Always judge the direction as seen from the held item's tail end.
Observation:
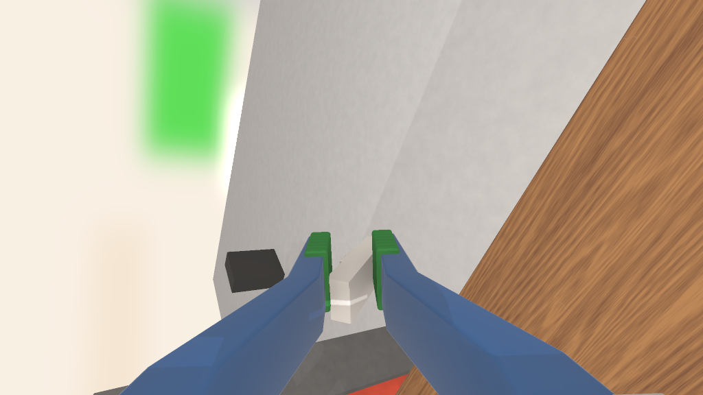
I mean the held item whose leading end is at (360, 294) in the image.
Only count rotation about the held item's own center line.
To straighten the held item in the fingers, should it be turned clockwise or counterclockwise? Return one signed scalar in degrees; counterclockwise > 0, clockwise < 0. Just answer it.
23.6
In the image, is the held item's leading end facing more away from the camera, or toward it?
Away
